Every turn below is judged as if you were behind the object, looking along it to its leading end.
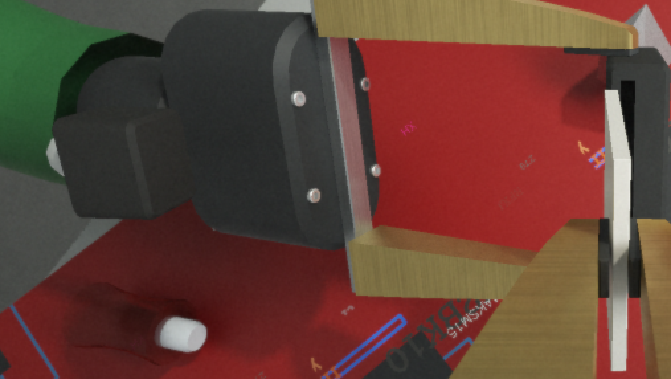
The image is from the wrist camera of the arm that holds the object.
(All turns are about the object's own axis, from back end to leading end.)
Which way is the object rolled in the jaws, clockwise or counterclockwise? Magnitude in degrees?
0 degrees
